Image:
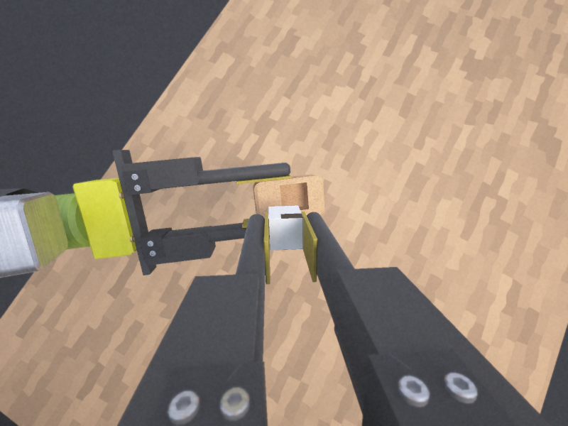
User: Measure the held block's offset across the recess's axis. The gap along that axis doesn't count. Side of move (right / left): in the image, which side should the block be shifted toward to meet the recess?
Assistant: Right
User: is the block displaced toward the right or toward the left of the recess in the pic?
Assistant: toward the left
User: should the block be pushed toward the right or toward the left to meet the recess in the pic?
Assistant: toward the right
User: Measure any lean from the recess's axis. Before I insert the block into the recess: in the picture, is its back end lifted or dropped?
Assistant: Dropped
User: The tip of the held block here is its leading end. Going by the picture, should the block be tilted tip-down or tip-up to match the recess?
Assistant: tip-down
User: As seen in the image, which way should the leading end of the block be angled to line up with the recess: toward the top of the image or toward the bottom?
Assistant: bottom
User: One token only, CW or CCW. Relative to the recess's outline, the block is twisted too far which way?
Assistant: CW
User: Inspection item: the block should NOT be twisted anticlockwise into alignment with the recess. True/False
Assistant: False
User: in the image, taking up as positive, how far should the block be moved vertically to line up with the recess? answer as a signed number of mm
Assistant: +10 mm
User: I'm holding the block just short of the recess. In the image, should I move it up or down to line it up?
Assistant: up
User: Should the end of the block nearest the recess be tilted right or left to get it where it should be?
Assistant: left
